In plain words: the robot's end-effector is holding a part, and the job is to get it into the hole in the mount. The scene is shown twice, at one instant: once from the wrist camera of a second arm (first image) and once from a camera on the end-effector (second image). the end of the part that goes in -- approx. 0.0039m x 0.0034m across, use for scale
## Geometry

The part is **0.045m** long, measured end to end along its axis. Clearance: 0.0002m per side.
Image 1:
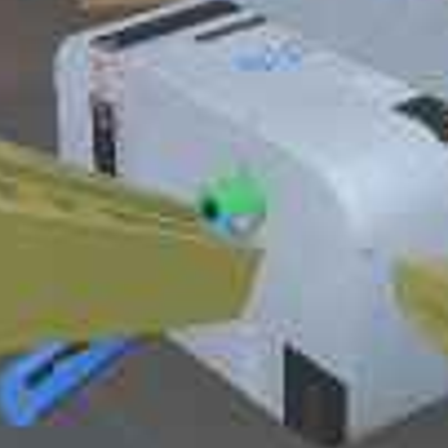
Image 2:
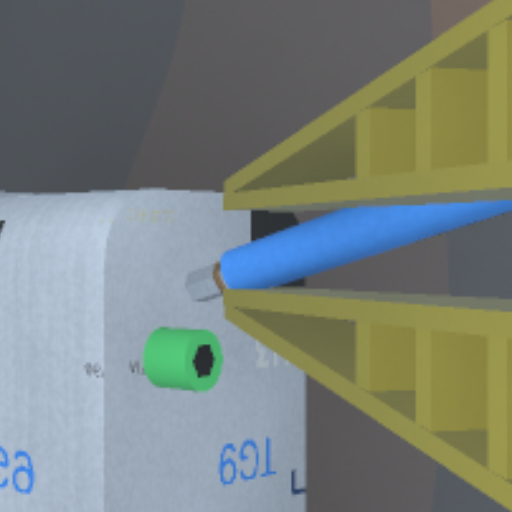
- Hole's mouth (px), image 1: (211, 213)
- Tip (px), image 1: (247, 221)
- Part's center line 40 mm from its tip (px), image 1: (45, 377)
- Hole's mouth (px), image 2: (203, 360)
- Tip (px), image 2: (194, 287)
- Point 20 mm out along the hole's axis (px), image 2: (362, 375)
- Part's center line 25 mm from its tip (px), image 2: (394, 219)
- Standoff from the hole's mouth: 1 mm
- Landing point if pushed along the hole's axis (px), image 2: (187, 287)
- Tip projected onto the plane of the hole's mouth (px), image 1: (253, 219)
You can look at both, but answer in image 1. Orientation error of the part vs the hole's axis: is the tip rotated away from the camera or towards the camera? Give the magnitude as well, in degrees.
Away, 13°
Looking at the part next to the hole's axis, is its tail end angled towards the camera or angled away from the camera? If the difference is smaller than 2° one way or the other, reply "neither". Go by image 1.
Towards
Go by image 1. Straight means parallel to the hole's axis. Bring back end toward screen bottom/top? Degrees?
Toward screen top, 11°
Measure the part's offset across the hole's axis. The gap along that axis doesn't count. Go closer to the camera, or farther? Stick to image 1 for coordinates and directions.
Farther.
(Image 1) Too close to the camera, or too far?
Too close.
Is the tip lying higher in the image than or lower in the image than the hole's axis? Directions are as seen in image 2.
Higher
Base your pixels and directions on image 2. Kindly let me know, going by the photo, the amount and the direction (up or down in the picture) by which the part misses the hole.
Up, 8 mm
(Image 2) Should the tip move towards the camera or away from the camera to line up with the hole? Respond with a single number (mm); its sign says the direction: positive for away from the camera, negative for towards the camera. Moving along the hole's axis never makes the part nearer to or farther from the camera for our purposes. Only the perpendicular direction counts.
4
